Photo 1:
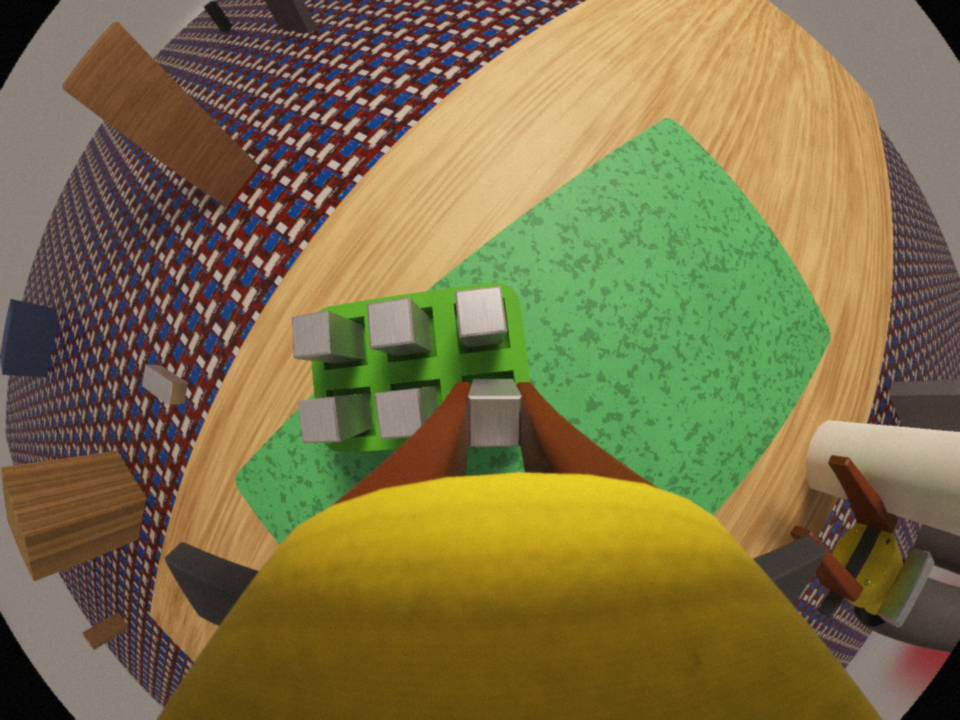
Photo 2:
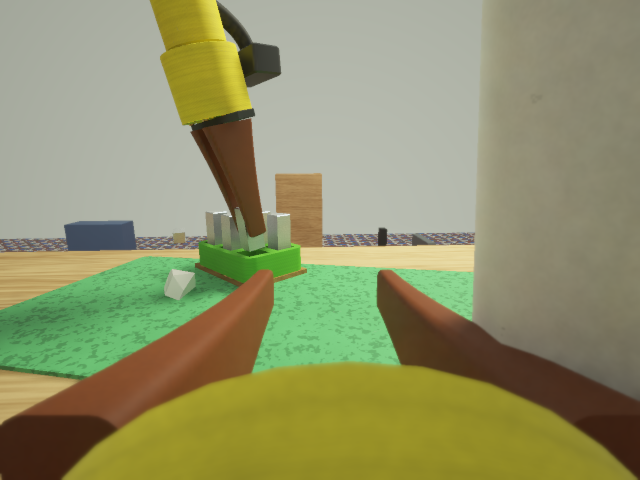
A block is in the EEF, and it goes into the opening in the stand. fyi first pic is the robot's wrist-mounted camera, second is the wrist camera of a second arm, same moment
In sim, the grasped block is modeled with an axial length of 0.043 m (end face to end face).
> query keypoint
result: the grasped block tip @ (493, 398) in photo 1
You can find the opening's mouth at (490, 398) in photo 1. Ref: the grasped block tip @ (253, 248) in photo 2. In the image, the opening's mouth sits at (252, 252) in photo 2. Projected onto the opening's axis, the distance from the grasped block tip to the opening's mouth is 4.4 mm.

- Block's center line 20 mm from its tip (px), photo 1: (493, 407)
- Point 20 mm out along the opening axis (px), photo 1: (491, 401)
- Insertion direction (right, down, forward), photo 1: [0.00, 0.08, 1.00]
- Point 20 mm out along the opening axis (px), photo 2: (251, 233)
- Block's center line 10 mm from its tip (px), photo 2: (251, 239)
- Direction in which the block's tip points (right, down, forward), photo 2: [0.11, 0.95, 0.29]
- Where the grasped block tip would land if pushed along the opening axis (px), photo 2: (253, 252)
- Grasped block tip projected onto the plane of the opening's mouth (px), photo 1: (492, 397)
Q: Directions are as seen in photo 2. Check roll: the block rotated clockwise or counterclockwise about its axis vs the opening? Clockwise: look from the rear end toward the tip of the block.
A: Clockwise
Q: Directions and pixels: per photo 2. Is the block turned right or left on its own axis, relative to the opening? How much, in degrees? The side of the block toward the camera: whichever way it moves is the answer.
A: 7° left
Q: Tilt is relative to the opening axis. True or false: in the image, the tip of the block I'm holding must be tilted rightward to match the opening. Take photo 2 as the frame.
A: False
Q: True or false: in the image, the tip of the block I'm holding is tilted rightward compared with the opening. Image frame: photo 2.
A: True
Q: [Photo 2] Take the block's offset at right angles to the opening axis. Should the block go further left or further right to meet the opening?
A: left
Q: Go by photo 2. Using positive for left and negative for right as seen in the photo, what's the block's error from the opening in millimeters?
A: -1 mm
